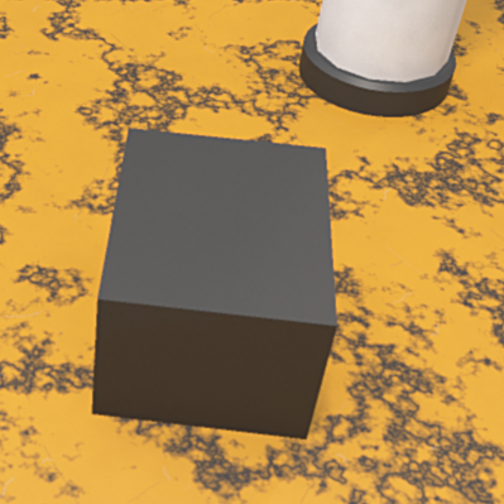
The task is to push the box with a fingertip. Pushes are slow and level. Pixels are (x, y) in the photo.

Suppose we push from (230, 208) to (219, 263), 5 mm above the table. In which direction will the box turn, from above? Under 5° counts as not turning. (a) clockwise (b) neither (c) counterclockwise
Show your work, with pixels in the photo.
In the photo, it goes mostly down.
The center of mass is at (213, 276). Projected to the push's height, it's at (206, 321).
The push's line passes through the center of mass.
Pushing down, through the center of mass, slides it with almost no turn.
Answer: b
